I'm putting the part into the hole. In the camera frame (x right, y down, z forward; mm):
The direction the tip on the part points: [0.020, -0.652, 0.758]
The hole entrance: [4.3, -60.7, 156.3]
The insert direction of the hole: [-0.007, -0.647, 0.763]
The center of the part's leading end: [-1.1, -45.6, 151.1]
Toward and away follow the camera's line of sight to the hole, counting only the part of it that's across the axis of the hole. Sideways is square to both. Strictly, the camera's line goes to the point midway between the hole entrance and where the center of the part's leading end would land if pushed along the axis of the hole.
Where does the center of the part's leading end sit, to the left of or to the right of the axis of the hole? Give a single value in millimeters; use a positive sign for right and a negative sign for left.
-5.9
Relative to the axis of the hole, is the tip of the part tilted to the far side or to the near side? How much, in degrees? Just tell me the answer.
0°
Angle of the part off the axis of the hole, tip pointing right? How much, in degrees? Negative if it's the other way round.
2
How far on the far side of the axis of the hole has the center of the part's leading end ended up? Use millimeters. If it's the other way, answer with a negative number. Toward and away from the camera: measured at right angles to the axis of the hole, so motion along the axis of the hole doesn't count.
8.0
